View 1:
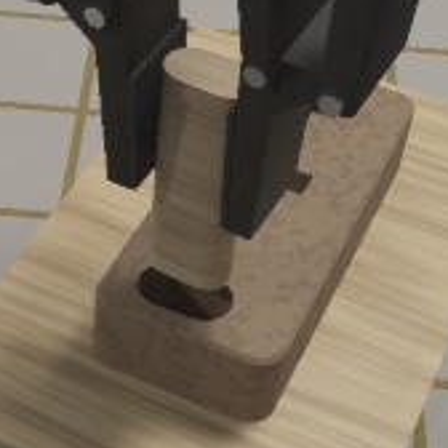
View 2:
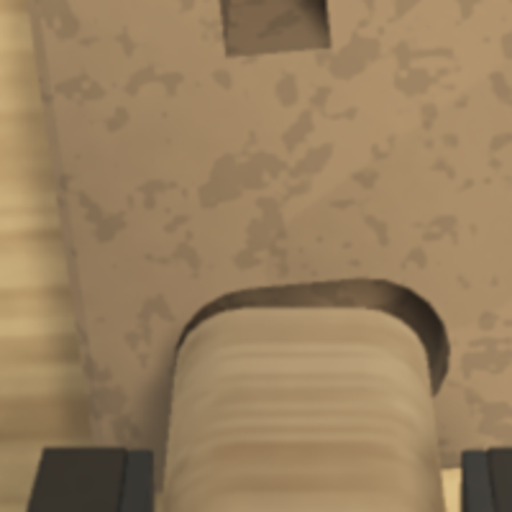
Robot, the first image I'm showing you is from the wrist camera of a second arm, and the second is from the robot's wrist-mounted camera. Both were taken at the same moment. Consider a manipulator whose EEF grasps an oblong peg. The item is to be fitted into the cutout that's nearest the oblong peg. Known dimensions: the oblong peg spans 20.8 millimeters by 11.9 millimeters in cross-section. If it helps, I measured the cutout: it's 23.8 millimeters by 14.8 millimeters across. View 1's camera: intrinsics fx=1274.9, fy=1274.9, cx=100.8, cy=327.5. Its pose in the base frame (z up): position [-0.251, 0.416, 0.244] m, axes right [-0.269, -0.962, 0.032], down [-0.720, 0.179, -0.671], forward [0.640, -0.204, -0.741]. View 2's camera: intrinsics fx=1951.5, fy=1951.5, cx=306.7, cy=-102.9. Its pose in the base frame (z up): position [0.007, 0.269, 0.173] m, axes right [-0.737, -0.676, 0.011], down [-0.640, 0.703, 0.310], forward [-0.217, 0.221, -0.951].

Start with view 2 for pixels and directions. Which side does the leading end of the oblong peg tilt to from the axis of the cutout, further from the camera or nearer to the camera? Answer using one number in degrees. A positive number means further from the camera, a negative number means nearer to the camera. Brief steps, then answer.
If it were straight, the oblong peg would be seen about 32° from end-on
It's seen about 32° from end-on
Its rear end leans 32 - 32 = 0°
Final answer: 0
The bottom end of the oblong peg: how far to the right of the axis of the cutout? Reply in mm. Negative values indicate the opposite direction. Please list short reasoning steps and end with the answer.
Leading end at (301, 372), cutout at (312, 359)
Gap along the axis ≈ 6.4 mm
Pushed straight in, it lands at (301, 332)
Its miss has a component of 10.6 px to the left
Scale that way ≈ 11.68 px/mm
Offset = 10.6 / 11.68 = 0.9 mm
Final answer: -0.9
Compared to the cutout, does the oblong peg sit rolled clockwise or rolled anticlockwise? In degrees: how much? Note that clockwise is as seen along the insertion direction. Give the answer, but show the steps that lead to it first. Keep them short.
Across its leading end, its midline runs from (176, 373) to (426, 371)
Matched to the cutout, that would run from (177, 383) to (426, 361)
So it's rolled about 6° clockwise
Final answer: Clockwise, 6°
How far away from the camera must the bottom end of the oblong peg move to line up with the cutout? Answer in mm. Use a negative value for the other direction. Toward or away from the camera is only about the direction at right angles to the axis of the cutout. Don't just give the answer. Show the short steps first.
View 2: leading end at (301, 372), cutout at (312, 359)
View 1: leading end at (189, 264), cutout at (185, 291)
Let g be the gap along the axis, d the offset away from view 2's camera, and s the offset to the right in view 2
s ≈ -0.9 mm
In view 2 it looks 1.0 mm out along the axis: 0.52 g + 0.85 d = 1.0
In view 1 it looks 6.5 mm out along the axis: 0.7 g - 0.66 d - 0.29 s = 6.5
Solving: g = 6.4 mm, d = -2.7 mm
Final answer: 2.7
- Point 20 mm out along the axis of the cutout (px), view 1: (192, 230)
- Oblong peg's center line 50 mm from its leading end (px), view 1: (209, 93)
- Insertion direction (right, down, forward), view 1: [-0.03, 0.67, 0.74]
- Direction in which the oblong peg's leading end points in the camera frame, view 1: [-0.03, 0.67, 0.74]
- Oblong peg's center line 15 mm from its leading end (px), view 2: (303, 480)
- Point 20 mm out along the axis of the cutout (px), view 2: (315, 500)
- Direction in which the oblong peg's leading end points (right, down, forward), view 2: [-0.01, -0.31, 0.95]
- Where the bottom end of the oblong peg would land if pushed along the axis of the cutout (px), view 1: (187, 283)
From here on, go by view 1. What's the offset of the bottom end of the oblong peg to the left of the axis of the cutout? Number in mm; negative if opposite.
-0.2
